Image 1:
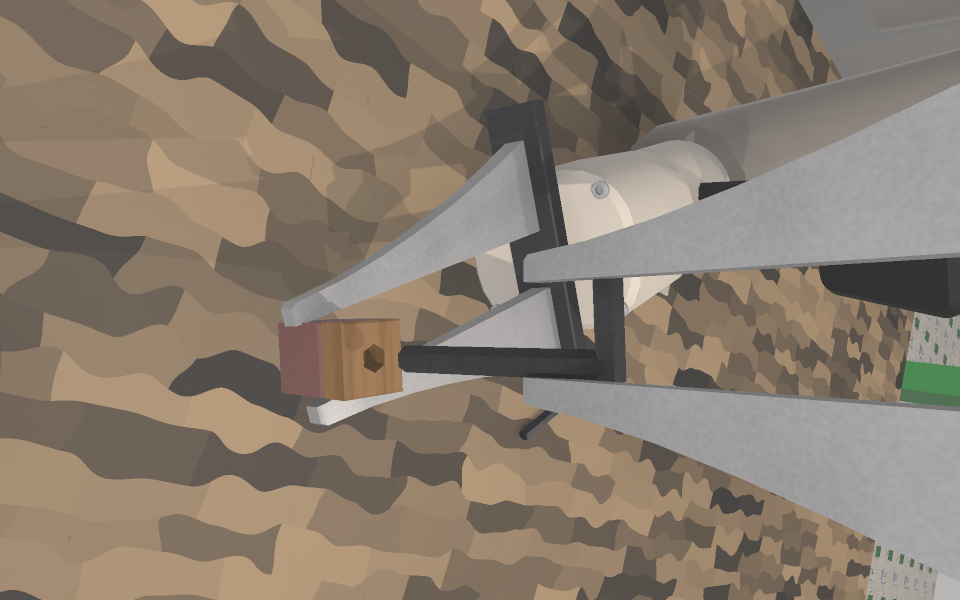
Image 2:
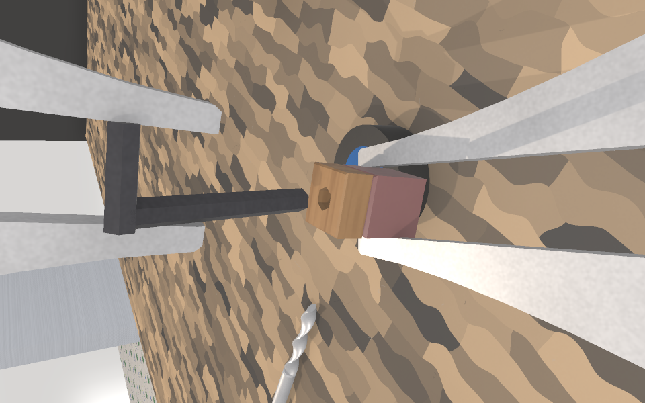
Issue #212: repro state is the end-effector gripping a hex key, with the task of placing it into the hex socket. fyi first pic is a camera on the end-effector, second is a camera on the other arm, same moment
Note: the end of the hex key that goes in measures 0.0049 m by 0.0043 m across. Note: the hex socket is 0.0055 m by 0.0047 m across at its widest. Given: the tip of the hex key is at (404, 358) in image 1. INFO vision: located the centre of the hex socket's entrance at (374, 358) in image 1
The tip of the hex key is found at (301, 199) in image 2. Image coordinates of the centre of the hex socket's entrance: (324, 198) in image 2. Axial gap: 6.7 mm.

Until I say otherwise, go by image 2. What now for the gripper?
Tilt the hex key's tail end 4.8 degrees up in the image and 15.8 degrees away from the camera, pivoting on its leading end. Move the hex key 0.0017 m away from the camera. Then slide it straight in.
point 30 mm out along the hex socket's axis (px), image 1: (489, 364)
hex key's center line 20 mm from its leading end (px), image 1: (502, 362)
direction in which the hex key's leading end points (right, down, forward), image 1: [-0.88, 0.01, 0.48]
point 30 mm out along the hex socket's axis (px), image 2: (188, 193)
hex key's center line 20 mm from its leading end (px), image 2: (223, 206)
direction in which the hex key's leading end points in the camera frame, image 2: [0.66, -0.06, 0.75]
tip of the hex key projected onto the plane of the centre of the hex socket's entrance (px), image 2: (328, 200)
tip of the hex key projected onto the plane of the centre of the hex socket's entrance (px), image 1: (381, 357)
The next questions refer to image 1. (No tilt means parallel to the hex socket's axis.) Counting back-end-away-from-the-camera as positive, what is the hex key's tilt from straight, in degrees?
16.5 degrees
